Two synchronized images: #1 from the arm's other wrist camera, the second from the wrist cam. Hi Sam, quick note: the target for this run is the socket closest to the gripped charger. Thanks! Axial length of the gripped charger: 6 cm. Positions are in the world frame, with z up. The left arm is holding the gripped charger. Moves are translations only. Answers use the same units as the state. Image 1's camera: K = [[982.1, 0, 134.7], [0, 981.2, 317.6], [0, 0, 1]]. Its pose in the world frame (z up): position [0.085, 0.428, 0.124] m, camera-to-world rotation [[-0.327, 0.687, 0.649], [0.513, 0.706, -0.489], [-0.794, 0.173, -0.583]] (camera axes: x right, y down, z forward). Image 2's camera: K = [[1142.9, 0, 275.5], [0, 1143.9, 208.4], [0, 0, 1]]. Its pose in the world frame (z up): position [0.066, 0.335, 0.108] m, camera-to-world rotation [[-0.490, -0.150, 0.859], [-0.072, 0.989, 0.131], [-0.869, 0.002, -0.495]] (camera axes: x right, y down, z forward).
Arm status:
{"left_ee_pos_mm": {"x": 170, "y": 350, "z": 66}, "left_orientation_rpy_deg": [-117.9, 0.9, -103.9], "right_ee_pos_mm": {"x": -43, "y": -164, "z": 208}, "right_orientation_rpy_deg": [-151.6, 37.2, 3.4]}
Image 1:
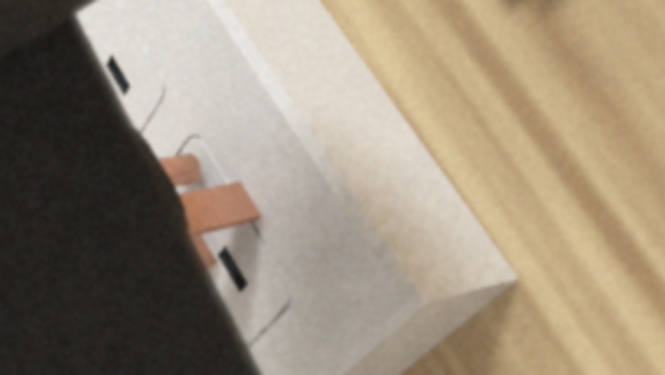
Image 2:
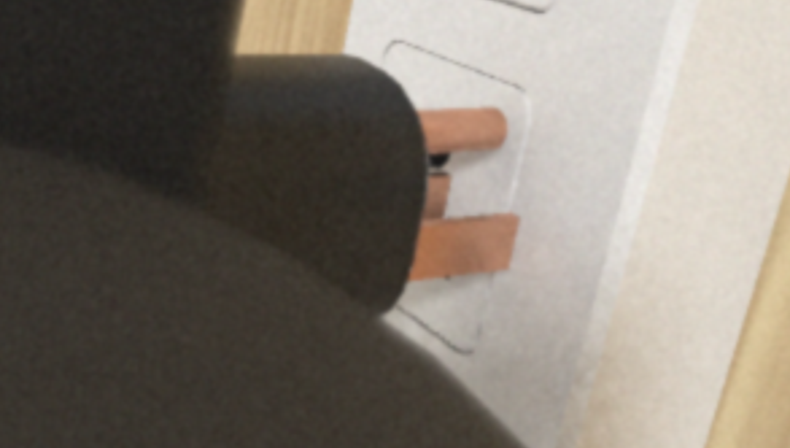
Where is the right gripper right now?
{"x": -43, "y": -164, "z": 208}
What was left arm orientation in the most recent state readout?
[-117.9, 0.9, -103.9]
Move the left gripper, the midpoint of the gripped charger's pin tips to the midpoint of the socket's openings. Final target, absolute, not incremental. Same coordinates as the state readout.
{"x": 182, "y": 353, "z": 65}
